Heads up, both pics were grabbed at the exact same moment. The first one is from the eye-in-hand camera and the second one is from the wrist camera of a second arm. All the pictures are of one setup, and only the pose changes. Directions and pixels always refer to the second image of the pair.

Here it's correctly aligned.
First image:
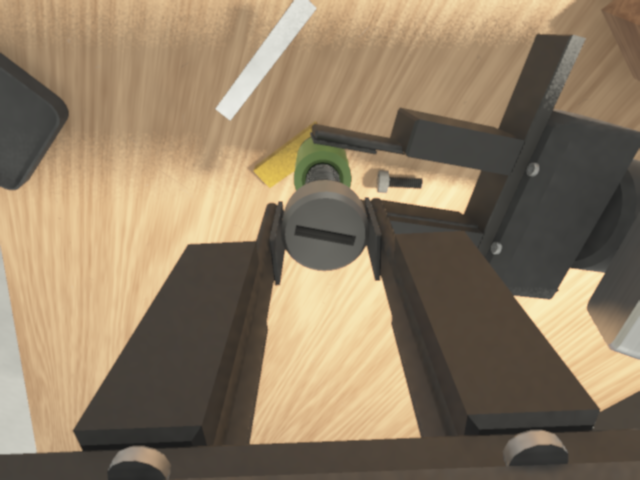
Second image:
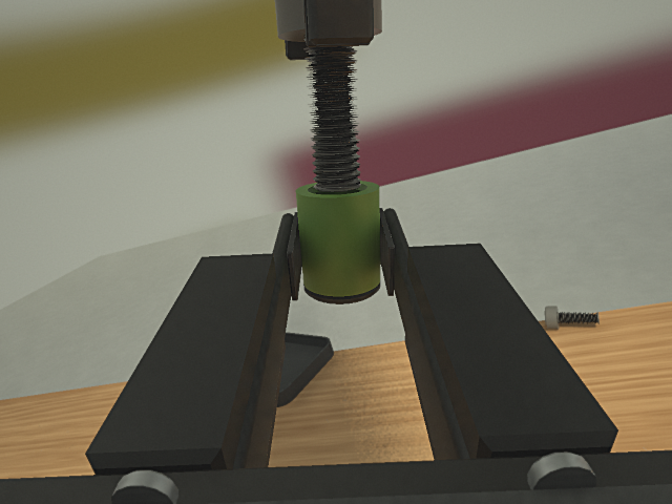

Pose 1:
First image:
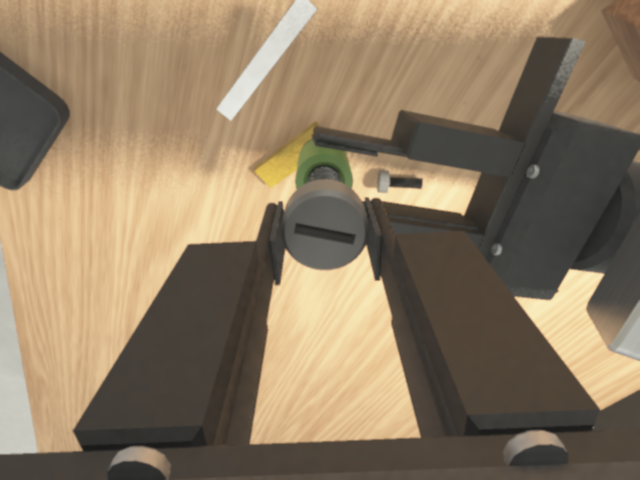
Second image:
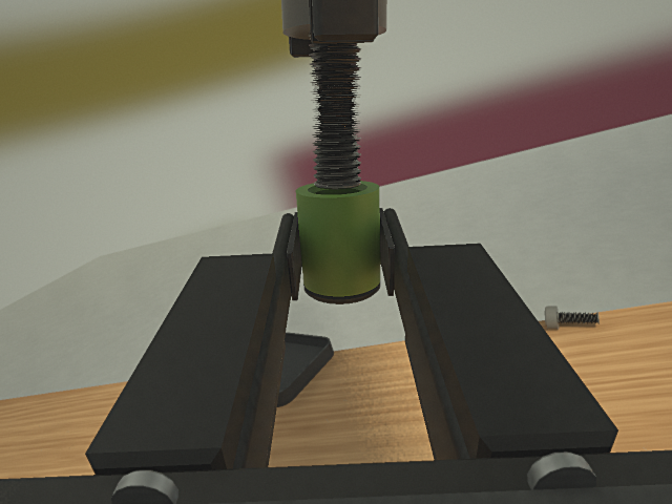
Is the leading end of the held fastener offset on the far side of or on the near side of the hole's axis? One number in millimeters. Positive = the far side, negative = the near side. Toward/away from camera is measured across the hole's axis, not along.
0.0
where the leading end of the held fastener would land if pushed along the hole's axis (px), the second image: [337, 188]

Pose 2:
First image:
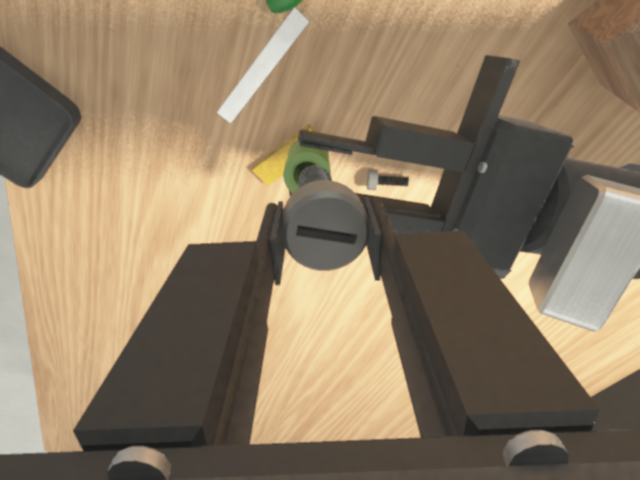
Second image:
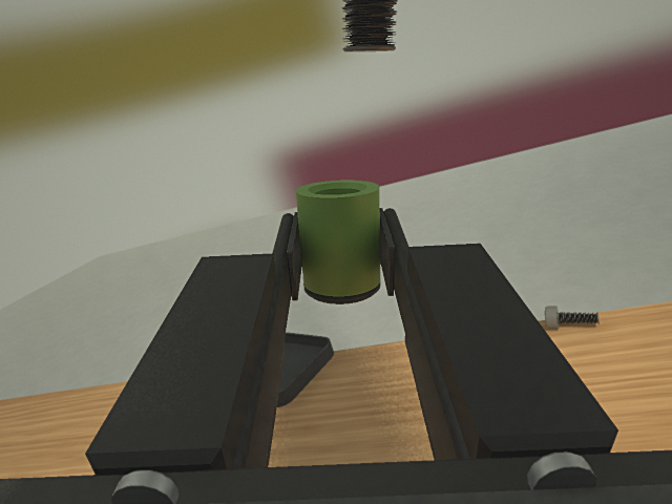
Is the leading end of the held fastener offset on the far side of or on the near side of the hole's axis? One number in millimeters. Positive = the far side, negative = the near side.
-1.4
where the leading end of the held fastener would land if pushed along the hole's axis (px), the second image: [371, 187]
